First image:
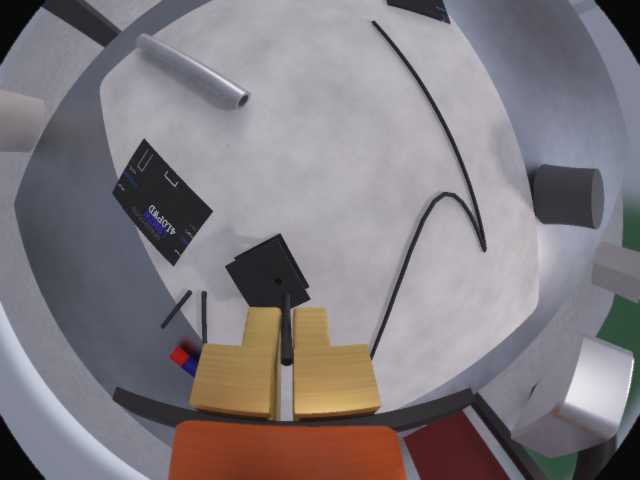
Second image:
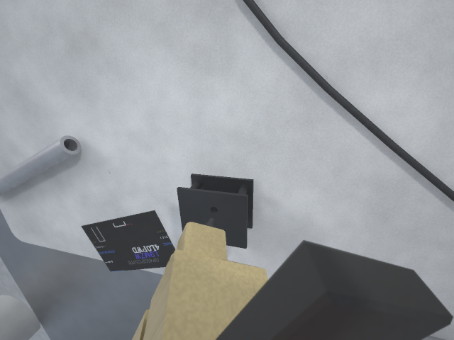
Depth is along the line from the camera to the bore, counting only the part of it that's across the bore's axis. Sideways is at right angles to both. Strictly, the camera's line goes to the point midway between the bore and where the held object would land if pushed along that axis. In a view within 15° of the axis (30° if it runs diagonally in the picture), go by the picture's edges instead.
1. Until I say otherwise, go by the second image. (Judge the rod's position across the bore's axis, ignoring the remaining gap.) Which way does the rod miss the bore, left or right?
right
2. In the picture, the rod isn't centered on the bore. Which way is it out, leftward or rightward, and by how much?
Rightward, 2 mm
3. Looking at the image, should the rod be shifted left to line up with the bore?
Yes
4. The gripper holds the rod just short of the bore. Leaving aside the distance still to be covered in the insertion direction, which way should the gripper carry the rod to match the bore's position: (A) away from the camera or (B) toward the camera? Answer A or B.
A
